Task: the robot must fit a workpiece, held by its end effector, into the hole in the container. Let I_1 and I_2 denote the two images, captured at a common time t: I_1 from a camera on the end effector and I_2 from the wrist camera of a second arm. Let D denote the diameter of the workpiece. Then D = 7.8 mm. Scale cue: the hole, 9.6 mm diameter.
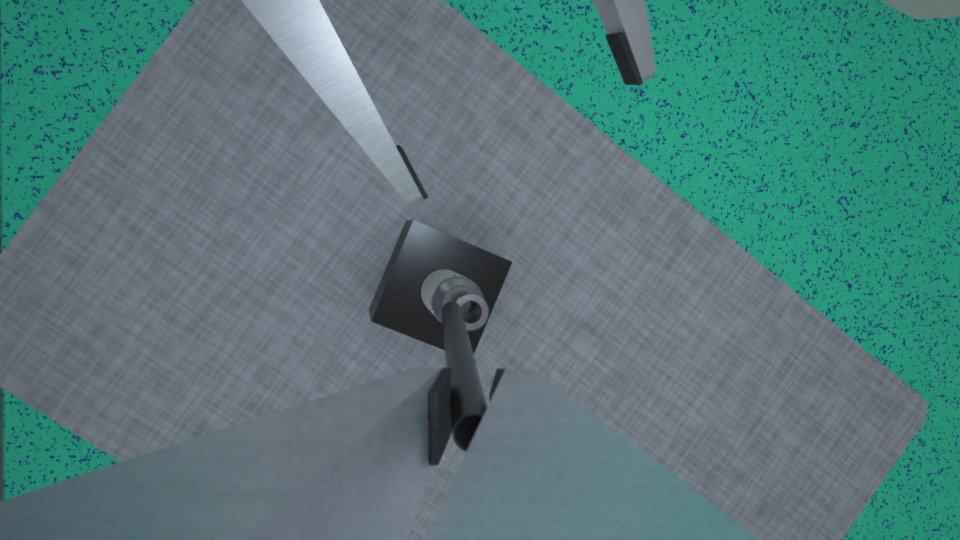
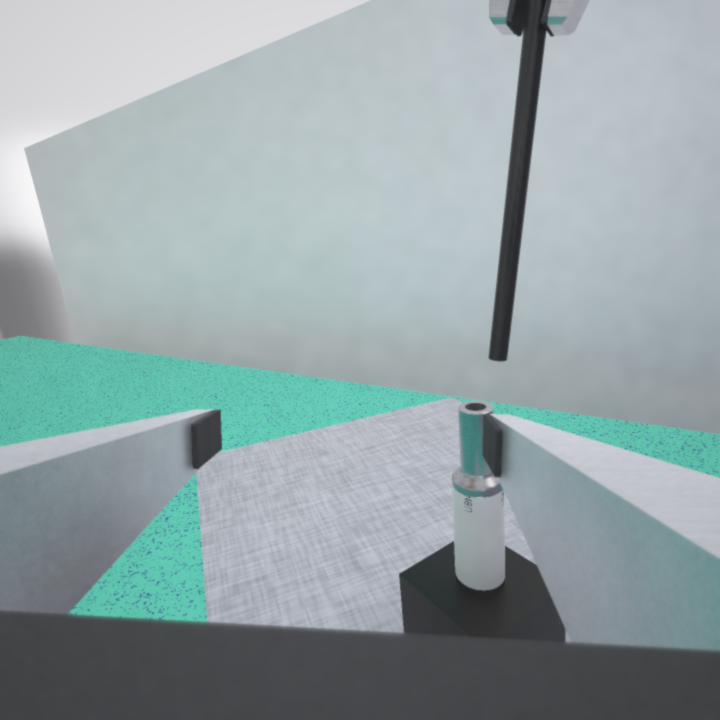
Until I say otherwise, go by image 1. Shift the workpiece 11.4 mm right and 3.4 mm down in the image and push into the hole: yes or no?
No. Tilt the workpiece's rear end 6° right and 2° up in the image, pivoting on its tip. Then make that move, and push it straight in.
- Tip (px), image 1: [451, 311]
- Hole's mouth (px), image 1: [470, 312]
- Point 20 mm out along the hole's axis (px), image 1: [478, 318]
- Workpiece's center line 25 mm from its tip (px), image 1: [453, 323]
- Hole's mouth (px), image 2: [475, 406]
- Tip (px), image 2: [497, 358]
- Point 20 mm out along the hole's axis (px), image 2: [474, 365]
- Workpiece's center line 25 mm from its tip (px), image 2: [504, 300]
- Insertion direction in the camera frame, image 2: [0.09, 0.96, 0.27]
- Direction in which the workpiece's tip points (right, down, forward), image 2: [-0.02, 0.95, 0.30]
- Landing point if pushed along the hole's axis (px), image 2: [498, 413]
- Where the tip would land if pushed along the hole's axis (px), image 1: [443, 304]
